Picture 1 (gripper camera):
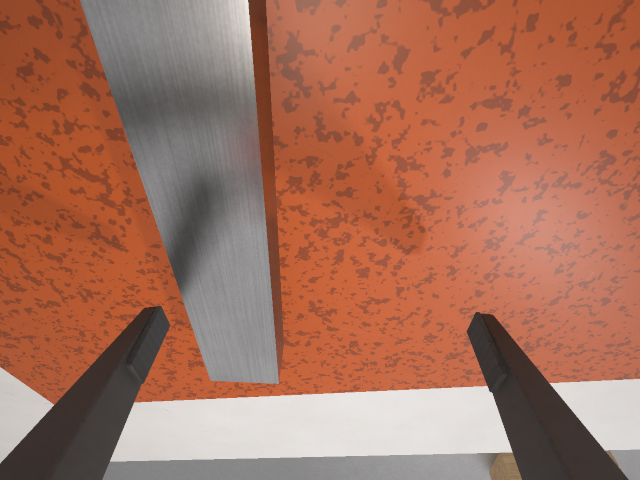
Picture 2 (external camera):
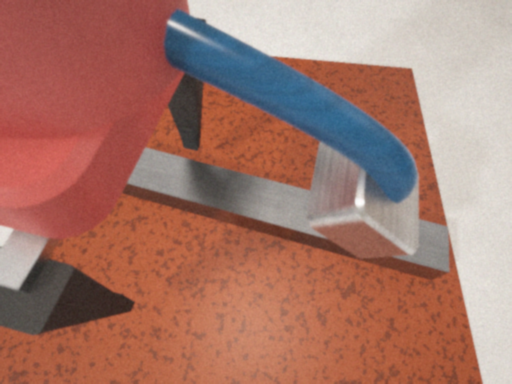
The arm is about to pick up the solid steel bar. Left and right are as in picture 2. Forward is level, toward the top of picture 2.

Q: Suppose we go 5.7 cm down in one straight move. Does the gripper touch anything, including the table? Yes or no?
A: Yes
